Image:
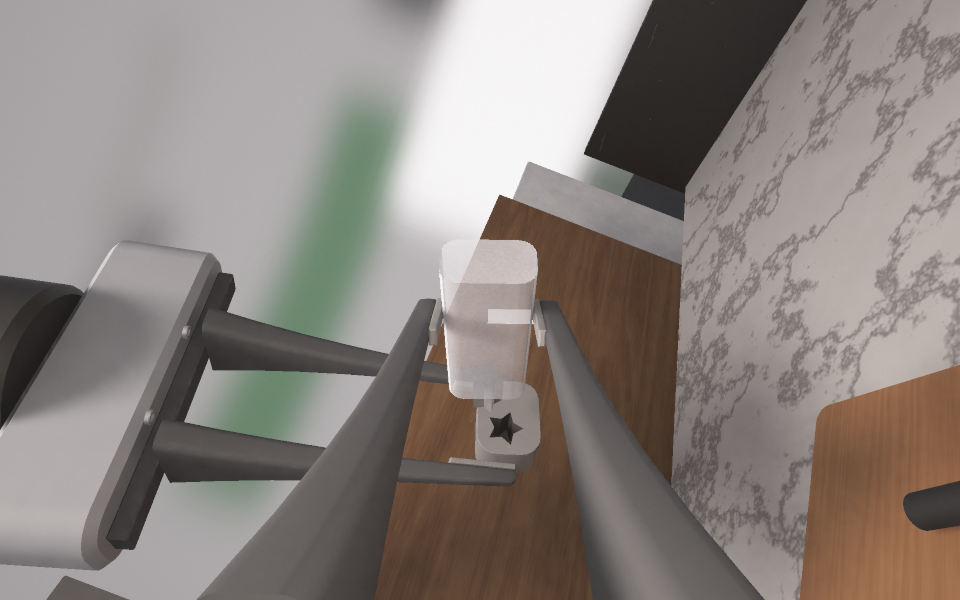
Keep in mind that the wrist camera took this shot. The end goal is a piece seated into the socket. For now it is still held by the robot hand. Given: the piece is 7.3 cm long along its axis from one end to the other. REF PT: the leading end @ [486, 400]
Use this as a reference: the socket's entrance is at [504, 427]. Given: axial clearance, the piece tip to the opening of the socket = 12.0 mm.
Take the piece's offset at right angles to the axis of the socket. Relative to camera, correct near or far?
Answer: Near
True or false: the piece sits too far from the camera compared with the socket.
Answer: True
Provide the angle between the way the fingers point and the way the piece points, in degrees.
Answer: 58 degrees
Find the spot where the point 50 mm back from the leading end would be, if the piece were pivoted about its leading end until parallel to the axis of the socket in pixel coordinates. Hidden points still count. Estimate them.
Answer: [498, 314]
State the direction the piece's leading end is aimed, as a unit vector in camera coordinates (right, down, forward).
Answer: [-0.01, 0.63, 0.77]
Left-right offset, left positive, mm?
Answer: 8.2 mm
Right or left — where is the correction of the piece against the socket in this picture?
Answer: Right
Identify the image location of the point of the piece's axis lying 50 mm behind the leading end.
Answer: [487, 314]
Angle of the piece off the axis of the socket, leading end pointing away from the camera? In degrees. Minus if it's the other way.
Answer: 1
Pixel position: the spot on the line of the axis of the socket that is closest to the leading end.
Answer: [507, 412]
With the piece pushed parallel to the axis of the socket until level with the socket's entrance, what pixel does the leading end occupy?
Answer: [484, 416]
